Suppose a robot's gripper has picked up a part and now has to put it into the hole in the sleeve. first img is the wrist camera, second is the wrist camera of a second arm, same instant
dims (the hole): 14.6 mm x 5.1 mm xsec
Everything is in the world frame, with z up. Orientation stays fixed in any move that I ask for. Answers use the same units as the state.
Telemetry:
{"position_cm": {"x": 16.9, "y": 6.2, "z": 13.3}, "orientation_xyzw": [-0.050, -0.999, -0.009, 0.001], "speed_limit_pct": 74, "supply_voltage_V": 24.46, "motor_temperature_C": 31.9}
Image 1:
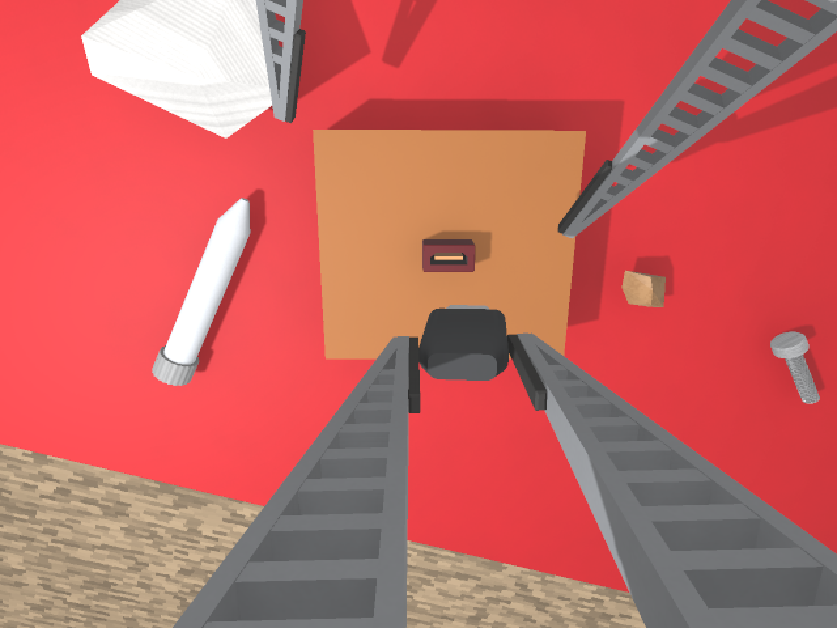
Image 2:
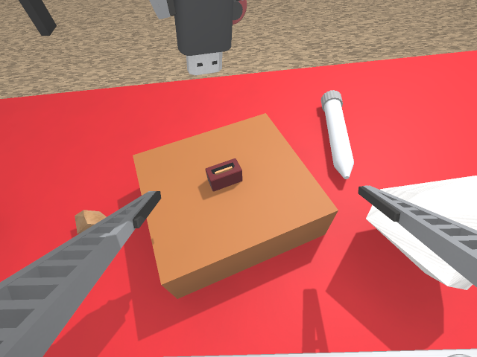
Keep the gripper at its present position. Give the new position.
{"x": 16.9, "y": 6.2, "z": 13.3}
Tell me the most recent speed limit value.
74%
